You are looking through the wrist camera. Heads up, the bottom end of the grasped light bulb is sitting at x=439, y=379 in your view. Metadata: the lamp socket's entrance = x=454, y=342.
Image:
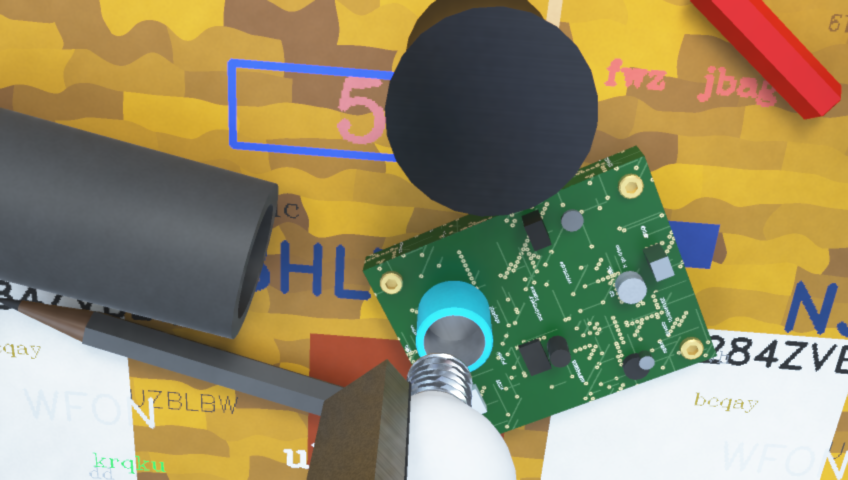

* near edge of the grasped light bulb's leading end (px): x=439, y=351
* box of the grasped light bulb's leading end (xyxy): [407, 351, 472, 406]
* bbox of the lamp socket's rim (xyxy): [423, 315, 485, 369]
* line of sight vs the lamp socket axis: 30°
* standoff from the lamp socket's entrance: 24.3 mm
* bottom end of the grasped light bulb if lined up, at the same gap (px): x=455, y=400
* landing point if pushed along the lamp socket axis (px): x=440, y=323
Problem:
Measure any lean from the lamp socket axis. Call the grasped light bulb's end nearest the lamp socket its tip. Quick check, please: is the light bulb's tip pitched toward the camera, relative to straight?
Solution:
Yes
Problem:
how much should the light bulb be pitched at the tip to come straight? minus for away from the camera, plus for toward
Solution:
-2°
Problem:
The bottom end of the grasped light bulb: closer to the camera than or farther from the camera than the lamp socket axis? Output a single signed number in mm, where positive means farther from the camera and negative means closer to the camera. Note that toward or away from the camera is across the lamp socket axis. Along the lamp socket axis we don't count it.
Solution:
-5.2
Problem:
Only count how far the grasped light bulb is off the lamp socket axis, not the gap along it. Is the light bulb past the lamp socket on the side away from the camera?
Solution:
No
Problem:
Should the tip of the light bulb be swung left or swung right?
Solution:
It should be swung left.
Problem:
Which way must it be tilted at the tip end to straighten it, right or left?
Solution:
left
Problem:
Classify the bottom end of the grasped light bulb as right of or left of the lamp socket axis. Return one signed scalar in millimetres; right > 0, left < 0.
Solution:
-3.2
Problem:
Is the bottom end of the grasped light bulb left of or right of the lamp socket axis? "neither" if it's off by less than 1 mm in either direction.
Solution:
left
